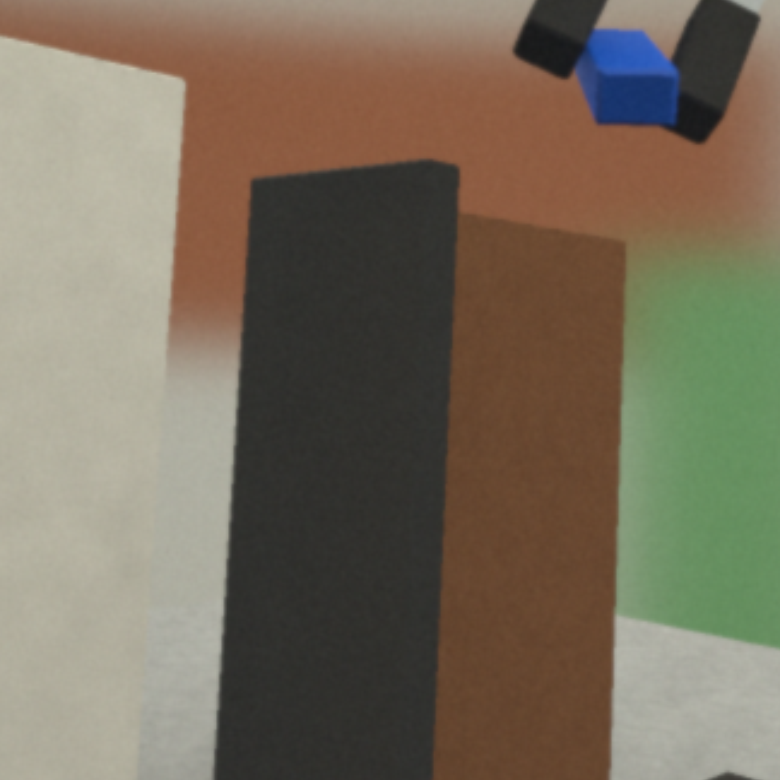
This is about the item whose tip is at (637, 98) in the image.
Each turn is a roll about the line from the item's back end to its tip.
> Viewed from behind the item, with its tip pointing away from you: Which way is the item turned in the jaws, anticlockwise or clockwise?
clockwise
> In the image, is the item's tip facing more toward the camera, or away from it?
toward
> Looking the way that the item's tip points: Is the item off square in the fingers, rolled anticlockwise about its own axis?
no
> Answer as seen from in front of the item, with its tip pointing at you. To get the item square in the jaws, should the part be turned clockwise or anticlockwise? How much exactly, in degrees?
23° clockwise
